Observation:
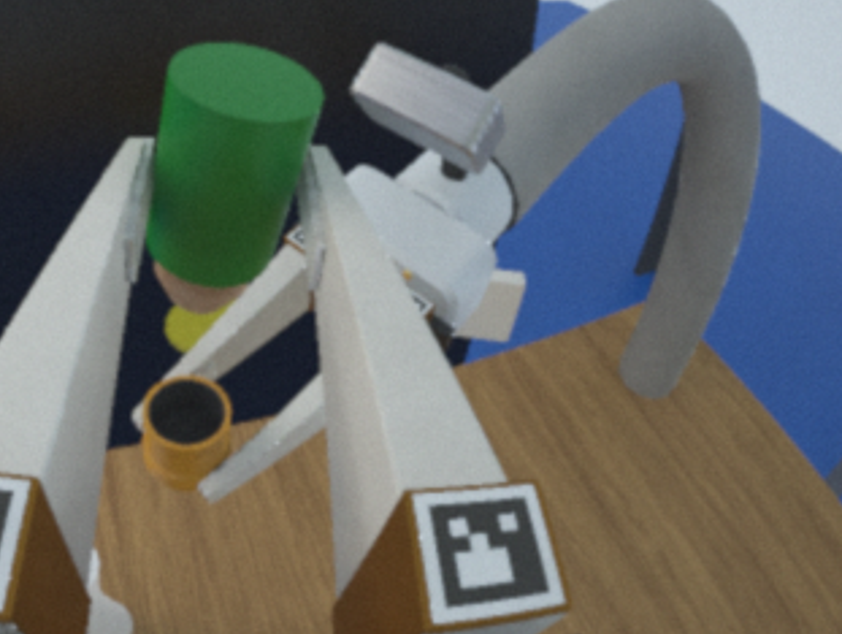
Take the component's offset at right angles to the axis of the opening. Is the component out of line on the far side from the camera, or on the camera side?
On the far side from the camera, 4.4 mm.
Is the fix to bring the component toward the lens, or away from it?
Toward the lens, 4.4 mm.
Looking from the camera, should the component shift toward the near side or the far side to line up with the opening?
Near side
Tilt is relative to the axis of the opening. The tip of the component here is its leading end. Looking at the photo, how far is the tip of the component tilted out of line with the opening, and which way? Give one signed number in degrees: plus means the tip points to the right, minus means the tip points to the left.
-8°
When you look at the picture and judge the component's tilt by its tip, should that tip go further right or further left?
The tip should go further right.
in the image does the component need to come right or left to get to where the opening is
left
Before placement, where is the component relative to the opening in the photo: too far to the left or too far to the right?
It's too far to the right.
